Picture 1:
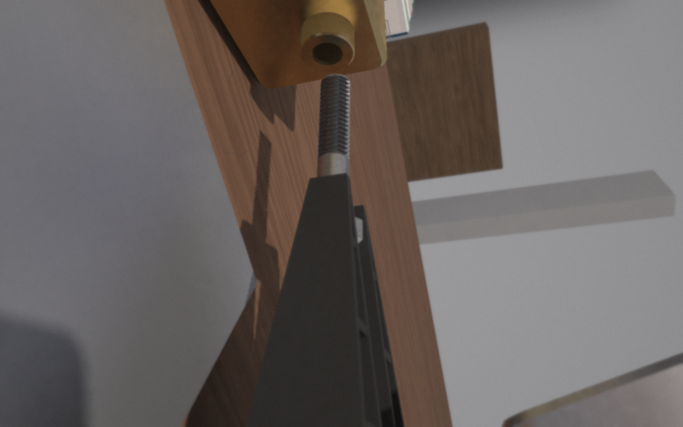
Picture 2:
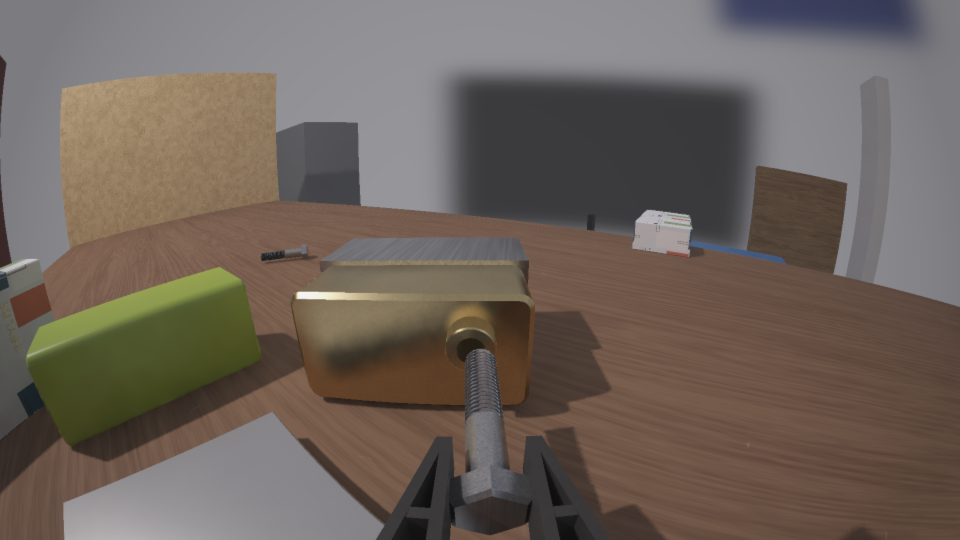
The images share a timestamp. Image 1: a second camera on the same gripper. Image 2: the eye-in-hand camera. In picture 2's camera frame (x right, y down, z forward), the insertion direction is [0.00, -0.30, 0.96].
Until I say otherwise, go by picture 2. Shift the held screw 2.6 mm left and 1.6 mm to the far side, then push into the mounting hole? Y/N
No. Swing the held screw's back end 2 degrees left, pivoting on its tip. Then make that move, and slide it straight in.
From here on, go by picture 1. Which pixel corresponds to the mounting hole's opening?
[327, 54]
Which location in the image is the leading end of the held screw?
[335, 82]
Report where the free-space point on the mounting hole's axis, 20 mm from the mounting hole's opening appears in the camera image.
[326, 115]
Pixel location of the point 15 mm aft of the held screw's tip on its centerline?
[334, 131]
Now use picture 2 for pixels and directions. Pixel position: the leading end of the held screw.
[480, 361]
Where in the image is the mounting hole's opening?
[470, 351]
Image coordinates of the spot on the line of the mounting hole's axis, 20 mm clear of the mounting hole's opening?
[468, 395]
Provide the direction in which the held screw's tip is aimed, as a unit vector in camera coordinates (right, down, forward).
[-0.03, -0.32, 0.95]
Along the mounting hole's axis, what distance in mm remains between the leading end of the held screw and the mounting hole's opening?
7.8 mm
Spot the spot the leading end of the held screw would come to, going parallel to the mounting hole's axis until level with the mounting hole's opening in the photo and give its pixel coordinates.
[480, 346]
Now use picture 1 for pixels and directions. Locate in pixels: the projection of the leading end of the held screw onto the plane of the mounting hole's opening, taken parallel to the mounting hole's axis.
[335, 59]
